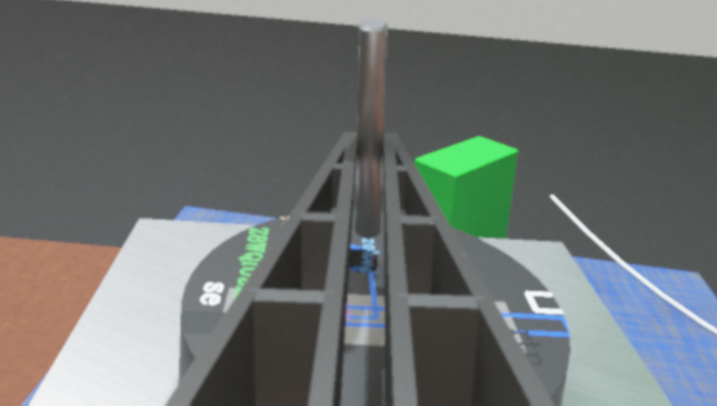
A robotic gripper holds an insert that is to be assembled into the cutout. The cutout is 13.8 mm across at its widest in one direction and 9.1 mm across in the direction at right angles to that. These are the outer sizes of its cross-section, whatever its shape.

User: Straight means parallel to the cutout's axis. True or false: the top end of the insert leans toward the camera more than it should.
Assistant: True

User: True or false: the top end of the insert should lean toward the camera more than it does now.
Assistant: False

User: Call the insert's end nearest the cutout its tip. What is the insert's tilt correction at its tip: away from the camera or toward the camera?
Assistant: The tip needs 4° toward the camera.

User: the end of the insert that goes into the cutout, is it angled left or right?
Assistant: right

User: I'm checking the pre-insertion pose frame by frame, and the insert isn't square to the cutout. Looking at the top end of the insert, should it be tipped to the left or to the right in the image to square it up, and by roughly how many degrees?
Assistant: To the right, about 3°

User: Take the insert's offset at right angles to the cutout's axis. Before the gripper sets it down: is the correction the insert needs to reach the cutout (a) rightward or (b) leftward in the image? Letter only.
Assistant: b

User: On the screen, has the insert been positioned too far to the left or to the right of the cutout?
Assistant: It has been positioned too far to the right.
